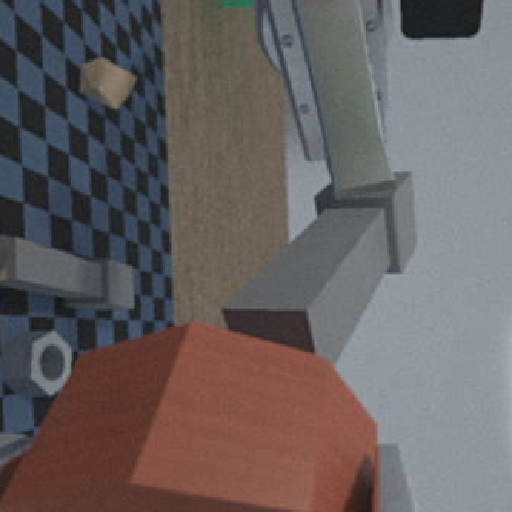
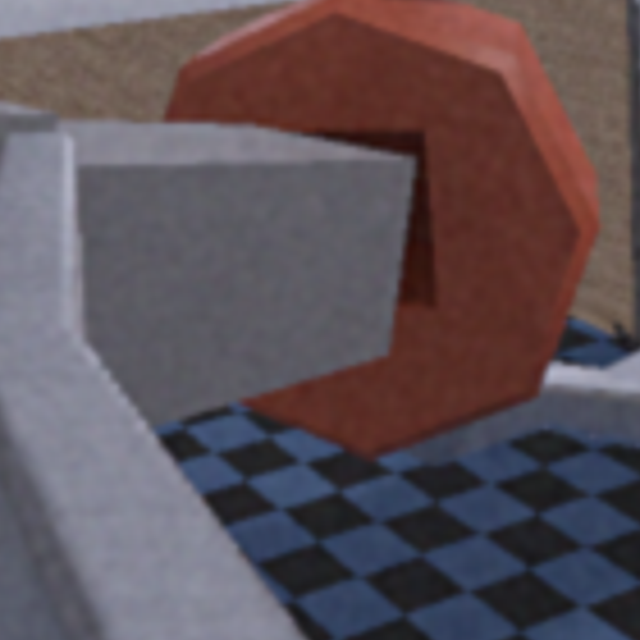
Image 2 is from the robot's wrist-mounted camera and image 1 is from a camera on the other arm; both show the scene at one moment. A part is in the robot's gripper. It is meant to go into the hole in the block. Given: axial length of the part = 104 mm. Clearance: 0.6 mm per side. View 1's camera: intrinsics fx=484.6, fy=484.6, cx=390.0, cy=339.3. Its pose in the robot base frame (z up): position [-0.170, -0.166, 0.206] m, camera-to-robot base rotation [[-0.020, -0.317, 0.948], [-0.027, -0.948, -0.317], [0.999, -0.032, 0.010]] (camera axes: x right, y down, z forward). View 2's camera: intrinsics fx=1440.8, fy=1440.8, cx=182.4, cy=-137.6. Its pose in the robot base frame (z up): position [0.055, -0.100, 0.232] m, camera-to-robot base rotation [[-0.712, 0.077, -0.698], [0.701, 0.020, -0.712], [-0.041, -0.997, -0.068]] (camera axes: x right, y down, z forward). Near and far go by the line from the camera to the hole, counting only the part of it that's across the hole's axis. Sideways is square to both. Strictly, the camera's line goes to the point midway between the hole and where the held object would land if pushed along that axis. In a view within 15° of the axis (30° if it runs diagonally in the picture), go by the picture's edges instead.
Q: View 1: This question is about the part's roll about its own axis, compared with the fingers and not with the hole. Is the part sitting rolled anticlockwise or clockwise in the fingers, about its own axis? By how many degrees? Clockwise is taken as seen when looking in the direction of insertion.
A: clockwise, 10.3 deg

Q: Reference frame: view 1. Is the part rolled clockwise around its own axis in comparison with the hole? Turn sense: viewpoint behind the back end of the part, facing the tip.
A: yes

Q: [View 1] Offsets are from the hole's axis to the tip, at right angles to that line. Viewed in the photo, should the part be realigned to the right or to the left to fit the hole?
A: Left

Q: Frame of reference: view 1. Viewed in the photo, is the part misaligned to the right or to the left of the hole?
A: Right

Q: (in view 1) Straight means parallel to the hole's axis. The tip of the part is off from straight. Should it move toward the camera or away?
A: away
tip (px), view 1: (273, 348)
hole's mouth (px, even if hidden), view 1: (242, 416)
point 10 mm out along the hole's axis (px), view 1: (252, 377)
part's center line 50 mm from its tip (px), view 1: (339, 262)
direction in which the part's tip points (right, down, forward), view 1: [-0.22, 0.53, -0.82]
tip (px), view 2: (315, 235)
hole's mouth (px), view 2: (342, 219)
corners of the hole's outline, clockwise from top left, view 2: (248, 132), (425, 129), (438, 308), (261, 306)
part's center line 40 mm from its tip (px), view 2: (117, 258)
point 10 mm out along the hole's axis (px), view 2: (329, 242)
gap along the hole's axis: 18 mm
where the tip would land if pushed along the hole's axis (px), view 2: (339, 192)
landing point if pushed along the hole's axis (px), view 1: (258, 416)

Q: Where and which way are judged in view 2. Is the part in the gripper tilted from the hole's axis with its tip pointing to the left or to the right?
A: right

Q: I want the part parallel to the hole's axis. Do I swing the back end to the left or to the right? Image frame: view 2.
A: right
